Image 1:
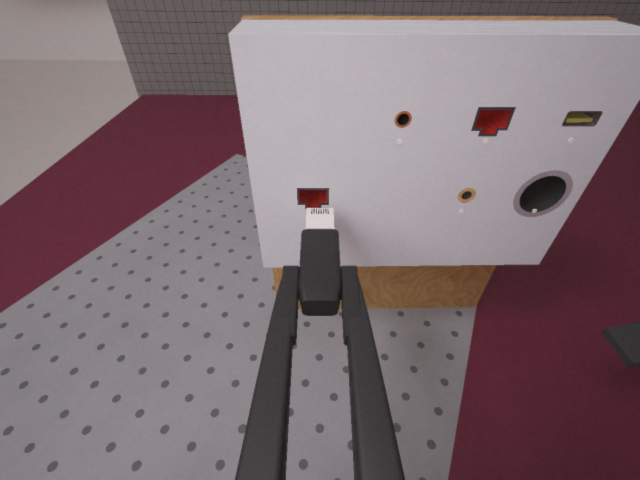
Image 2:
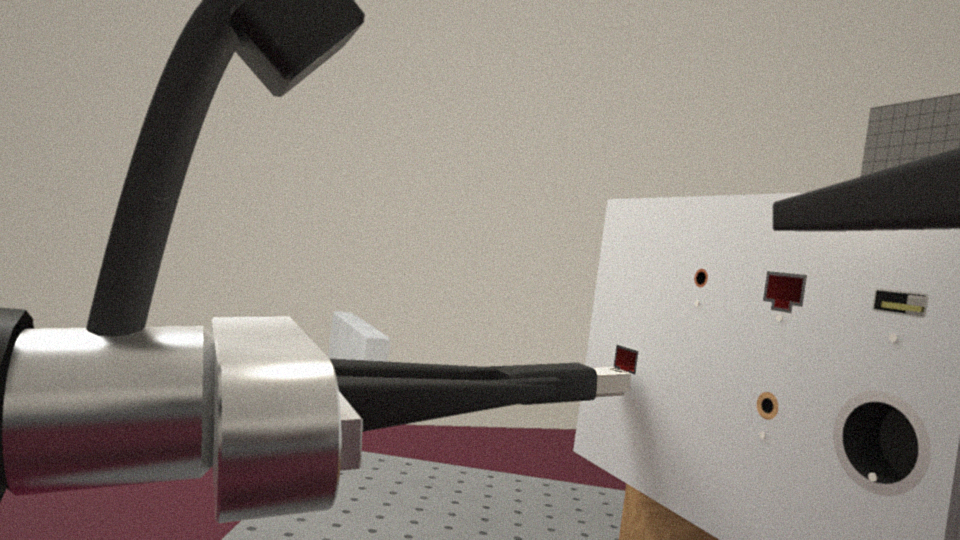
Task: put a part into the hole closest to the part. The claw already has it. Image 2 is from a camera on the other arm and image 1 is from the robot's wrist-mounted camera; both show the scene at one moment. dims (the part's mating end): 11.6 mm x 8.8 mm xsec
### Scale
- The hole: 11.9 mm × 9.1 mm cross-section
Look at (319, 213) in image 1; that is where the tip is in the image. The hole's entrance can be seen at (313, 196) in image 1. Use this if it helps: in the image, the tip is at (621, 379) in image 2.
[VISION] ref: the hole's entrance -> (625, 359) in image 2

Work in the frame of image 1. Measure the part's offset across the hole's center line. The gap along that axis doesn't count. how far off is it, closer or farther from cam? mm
farther, 7.0 mm

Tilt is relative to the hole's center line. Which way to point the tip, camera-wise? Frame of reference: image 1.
Away from the camera.

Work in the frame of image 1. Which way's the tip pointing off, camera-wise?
Toward the camera.

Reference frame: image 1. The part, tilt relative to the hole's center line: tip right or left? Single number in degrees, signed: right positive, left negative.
1

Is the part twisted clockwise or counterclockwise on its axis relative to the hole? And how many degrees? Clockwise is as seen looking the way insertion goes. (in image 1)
0°

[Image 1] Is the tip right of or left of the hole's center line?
Right

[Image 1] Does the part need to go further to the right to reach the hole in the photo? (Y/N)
N
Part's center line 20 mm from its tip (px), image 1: (319, 246)
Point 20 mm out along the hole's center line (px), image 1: (313, 225)
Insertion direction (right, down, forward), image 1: [-0.02, -0.65, 0.76]
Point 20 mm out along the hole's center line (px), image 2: (580, 356)
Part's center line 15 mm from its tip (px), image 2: (586, 381)
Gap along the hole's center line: 2.8 mm
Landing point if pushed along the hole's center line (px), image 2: (627, 379)
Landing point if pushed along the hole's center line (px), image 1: (319, 209)
